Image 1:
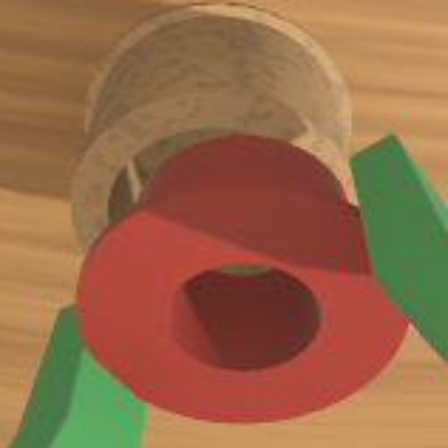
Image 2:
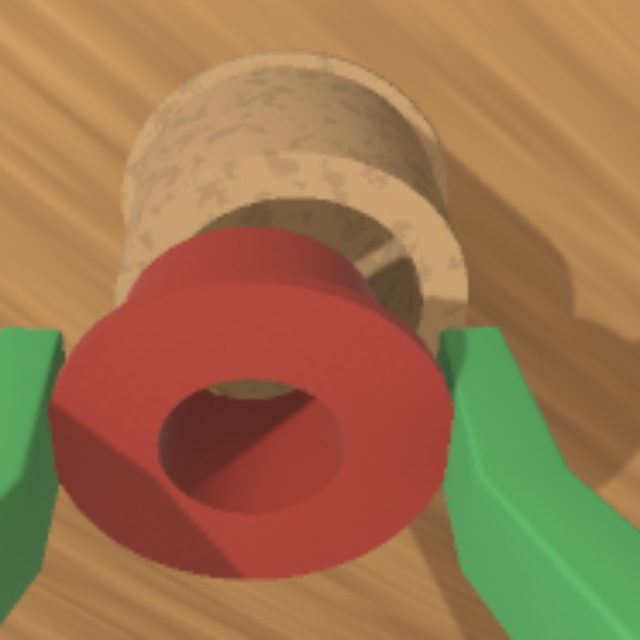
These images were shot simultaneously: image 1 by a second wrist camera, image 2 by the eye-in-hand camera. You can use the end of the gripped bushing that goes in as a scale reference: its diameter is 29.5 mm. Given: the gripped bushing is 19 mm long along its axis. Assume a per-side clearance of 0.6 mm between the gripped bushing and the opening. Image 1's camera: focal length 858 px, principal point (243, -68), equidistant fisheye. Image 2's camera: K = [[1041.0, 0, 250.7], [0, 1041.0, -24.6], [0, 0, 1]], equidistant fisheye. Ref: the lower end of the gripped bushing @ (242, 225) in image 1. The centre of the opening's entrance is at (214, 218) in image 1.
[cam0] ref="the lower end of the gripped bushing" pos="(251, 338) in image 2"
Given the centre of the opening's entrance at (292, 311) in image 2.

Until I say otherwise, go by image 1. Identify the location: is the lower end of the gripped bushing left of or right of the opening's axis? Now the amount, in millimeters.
right, 3.9 mm
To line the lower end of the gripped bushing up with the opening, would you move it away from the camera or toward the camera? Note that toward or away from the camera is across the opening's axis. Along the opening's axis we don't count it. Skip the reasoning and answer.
away
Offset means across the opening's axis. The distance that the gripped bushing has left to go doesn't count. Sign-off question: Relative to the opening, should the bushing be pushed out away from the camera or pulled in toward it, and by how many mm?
Out away from the camera, 2.8 mm
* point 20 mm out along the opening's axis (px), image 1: (211, 312)
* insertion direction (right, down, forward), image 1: [-0.01, -0.30, 0.95]
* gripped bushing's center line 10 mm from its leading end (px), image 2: (251, 393)
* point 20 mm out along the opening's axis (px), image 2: (299, 420)
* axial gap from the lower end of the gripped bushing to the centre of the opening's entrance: 5.4 mm
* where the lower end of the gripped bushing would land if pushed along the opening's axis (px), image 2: (251, 311)
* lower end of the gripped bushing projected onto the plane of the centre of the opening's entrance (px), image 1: (242, 203)
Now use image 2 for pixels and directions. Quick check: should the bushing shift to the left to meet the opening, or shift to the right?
It should shift to the right.
